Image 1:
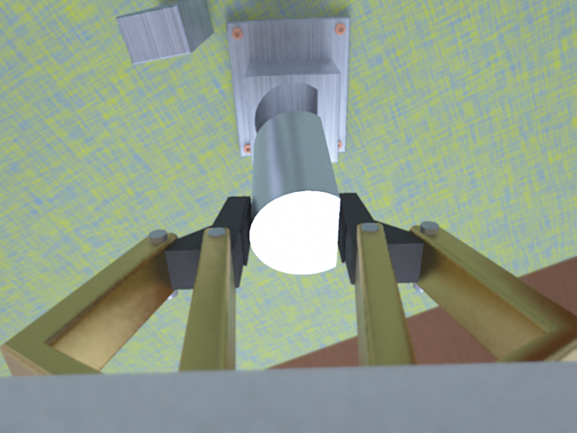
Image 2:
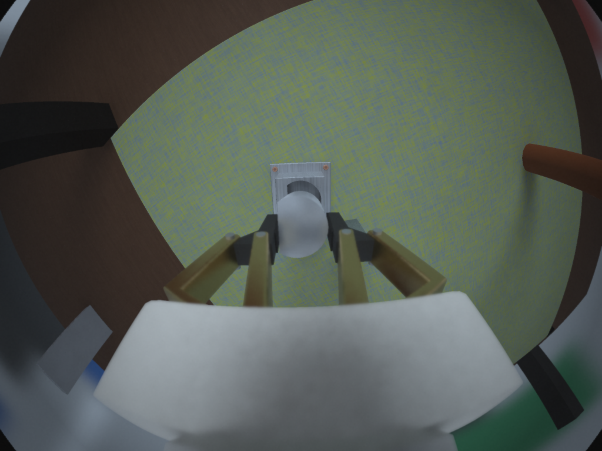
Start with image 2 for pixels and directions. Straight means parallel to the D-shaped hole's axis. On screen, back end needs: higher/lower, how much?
Lower, 9°

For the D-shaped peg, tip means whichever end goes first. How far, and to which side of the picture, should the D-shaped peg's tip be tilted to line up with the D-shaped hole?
2° to the left
